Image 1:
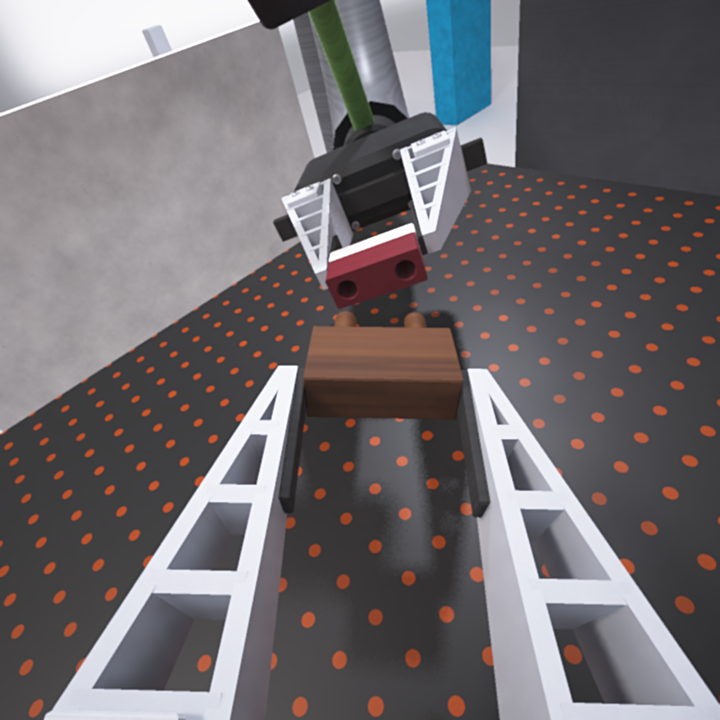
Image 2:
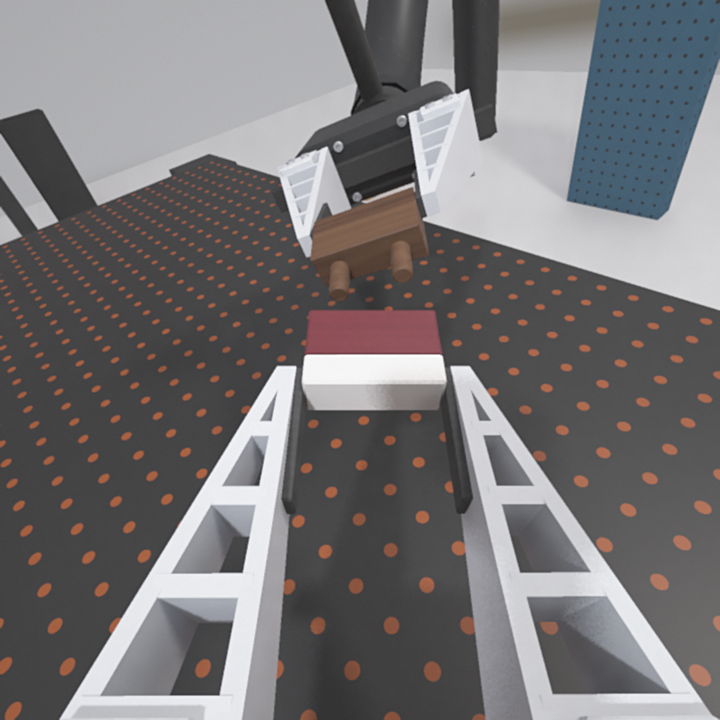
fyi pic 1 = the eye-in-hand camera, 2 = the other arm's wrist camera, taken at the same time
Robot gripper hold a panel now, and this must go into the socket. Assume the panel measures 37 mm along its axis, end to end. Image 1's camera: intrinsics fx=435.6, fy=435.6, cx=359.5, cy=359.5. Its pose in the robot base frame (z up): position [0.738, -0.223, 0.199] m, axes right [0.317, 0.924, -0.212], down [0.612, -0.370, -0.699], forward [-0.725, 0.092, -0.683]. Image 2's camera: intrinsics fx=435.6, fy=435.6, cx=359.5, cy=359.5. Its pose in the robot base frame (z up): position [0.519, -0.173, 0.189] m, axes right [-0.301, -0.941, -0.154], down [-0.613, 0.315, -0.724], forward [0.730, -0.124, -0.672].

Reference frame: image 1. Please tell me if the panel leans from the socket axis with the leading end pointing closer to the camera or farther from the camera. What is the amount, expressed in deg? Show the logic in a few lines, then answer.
If it were straight, the panel would be seen about 32° from end-on
It's seen about 32° from end-on
Its back end leans 32 - 32 = 0°
=> 0°

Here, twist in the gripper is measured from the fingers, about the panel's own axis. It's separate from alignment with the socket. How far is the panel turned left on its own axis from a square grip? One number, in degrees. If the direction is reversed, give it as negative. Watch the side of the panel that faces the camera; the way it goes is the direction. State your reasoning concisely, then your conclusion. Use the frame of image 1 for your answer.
Across its leading end, its midline runs from (335, 319) to (424, 320)
Square in the fingers, that would run from (335, 319) to (424, 320)
So it's rolled about 0°
=> 0

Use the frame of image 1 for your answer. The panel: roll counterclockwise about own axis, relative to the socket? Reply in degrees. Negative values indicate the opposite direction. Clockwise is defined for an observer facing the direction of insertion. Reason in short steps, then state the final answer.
Across its leading end, its midline runs from (335, 319) to (424, 320)
Matched to the socket, that would run from (339, 332) to (422, 306)
So it's rolled about 21° clockwise
=> -21

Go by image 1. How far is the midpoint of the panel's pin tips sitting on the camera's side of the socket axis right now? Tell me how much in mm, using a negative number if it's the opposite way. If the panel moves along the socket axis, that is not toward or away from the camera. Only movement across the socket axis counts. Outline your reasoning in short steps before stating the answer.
Image 1: leading end at (380, 319), socket at (376, 280)
Image 2: leading end at (370, 285), socket at (371, 326)
Let g be the gap along the axis, d the offset away from image 1's camera, and s the offset to the right in image 1
s ≈ 1.0 mm
In image 1 it looks 12.2 mm out along the axis: 0.45 g + 0.89 d - 0.01 s = 12.2
In image 2 it looks 13.0 mm out along the axis: 0.72 g - 0.67 d - 0.2 s = 13.0
Solving: g = 21.1 mm, d = 3.0 mm
=> -3.0
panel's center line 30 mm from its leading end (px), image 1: (381, 381)
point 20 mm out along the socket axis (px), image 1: (376, 309)
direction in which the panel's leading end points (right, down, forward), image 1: [0.02, -0.60, 0.80]
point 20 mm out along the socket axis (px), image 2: (370, 280)
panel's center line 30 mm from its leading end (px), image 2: (368, 230)
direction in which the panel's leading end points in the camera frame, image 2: [0.00, 0.77, -0.64]
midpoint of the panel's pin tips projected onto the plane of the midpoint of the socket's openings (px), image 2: (371, 334)
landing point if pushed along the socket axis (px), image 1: (379, 287)
